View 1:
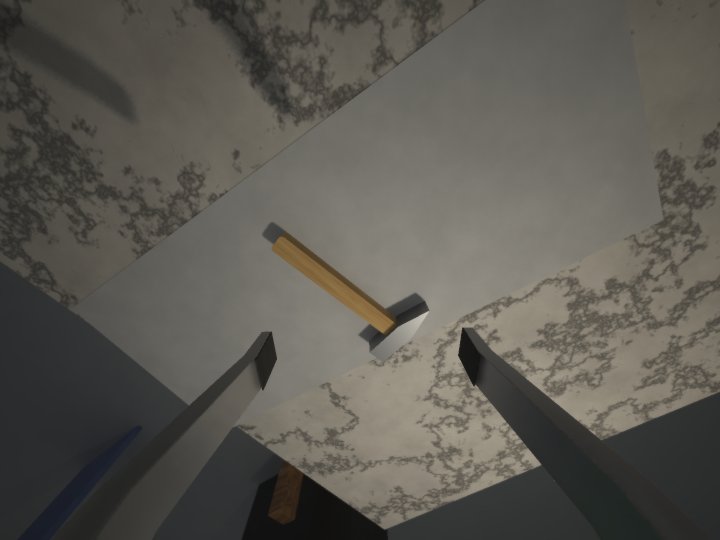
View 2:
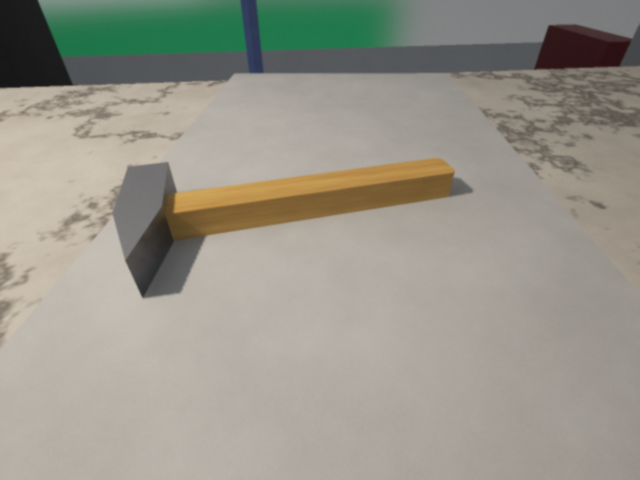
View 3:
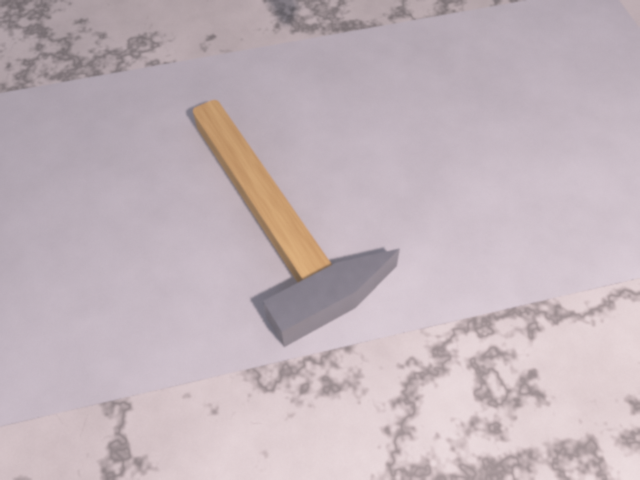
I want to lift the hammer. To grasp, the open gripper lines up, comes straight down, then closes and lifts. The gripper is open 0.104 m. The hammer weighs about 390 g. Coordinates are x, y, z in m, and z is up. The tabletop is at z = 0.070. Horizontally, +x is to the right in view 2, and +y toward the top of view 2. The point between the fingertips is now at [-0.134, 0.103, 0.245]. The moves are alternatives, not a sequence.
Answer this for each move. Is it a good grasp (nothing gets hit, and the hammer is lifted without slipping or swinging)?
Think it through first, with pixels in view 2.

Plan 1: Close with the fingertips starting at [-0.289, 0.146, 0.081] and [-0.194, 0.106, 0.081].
Open fingertips: [93, 201] and [238, 242]
Their height above the table: 0.011 m
Way in: clear.
The fingers overlap it by 0.013 m from their tips.
Width at the pads: 0.039 m
Once gripped, the pads press on it about 10° from head-on.
Weight: about 390 g
Center of mass: [167, 210], 0.008 m horizontally from the middle of where it's gripped
The pads can hold that.
Answer: Yes.

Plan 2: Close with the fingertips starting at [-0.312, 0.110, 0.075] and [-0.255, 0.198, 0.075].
Open fingertips: [24, 247] and [177, 170]
Their height above the table: 0.005 m
Way in: clear.
The fingers overlap it by 0.019 m from their tips.
They meet a corner or a slope.
That's too steep for friction to hold.
Answer: No.

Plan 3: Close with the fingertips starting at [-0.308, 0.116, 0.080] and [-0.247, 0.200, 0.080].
Open fingertips: [32, 234] and [188, 162]
Their height above the table: 0.010 m
Way in: clear.
The fingers overlap it by 0.014 m from their tips.
They meet a corner or a slope.
That's too steep for friction to hold.
Answer: No.
